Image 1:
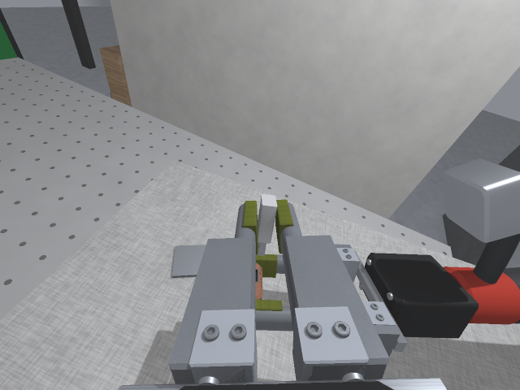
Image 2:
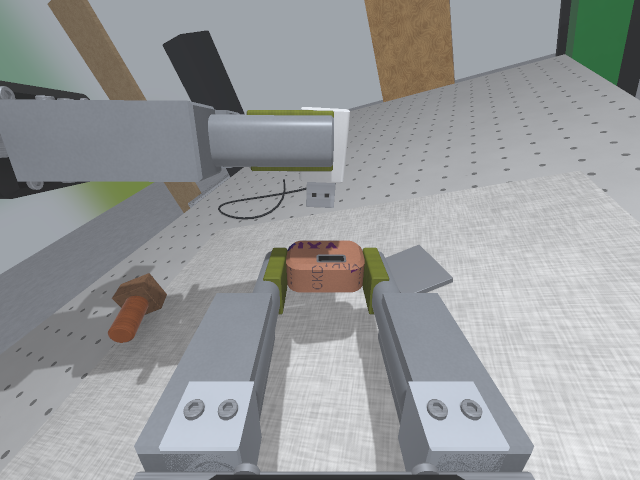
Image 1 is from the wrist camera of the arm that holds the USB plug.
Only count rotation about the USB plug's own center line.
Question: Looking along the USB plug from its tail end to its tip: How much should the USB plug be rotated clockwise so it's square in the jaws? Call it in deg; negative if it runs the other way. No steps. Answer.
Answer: 0
